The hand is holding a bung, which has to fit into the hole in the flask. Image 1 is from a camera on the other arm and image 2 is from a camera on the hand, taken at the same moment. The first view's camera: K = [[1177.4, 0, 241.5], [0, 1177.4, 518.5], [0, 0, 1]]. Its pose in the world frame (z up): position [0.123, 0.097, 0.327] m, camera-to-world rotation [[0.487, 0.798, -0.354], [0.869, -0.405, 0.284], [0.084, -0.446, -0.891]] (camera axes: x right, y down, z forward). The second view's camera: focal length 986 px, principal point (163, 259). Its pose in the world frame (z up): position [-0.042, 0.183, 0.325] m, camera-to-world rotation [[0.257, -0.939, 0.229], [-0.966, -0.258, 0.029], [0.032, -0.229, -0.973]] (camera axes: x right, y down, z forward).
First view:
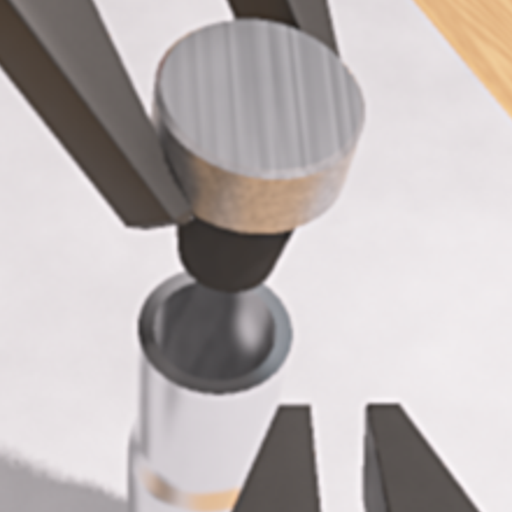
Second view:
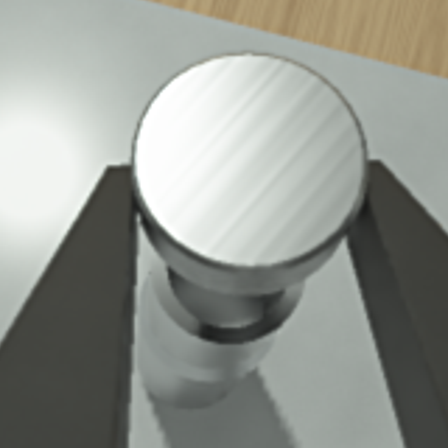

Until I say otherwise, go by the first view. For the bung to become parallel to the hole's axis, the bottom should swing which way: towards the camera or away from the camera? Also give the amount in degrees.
0 degrees
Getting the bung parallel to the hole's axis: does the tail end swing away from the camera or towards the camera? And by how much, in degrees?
0 degrees
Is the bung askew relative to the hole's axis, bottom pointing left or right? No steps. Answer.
Left
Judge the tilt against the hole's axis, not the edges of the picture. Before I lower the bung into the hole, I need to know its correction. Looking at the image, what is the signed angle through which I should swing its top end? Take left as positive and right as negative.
4°
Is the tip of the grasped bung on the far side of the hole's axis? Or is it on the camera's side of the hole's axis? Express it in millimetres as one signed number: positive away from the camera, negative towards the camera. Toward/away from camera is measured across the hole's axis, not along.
1
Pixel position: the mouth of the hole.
(215, 329)
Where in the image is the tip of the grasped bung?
(226, 252)
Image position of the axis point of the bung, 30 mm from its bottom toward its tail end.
(252, 133)
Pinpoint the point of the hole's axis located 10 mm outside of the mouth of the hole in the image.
(218, 298)
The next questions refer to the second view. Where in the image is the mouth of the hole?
(228, 266)
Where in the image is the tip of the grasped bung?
(235, 238)
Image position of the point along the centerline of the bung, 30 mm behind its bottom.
(246, 179)
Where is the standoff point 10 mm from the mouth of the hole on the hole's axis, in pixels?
(233, 255)
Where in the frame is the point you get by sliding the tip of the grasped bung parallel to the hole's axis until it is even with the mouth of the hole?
(223, 267)
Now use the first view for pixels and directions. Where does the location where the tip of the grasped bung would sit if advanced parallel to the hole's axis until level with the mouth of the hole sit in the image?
(218, 326)
